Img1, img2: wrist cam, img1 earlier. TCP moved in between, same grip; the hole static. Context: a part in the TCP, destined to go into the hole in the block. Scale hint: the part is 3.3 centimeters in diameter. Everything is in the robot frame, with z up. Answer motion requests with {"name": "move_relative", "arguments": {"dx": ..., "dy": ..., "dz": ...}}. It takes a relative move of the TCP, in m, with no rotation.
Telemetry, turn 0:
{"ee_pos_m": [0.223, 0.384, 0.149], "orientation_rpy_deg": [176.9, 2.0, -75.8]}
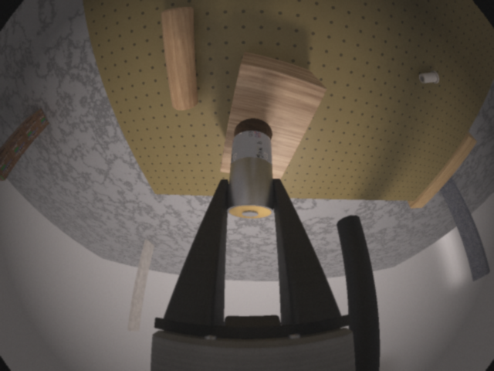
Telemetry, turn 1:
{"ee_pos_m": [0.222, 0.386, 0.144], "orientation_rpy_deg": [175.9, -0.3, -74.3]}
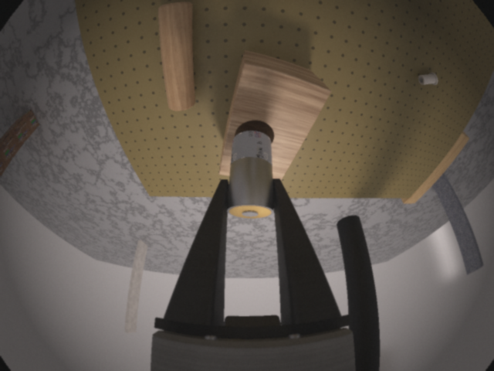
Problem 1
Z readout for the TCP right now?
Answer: 0.144
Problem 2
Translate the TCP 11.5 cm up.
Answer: {"name": "move_relative", "arguments": {"dx": 0.000, "dy": 0.000, "dz": 0.115}}
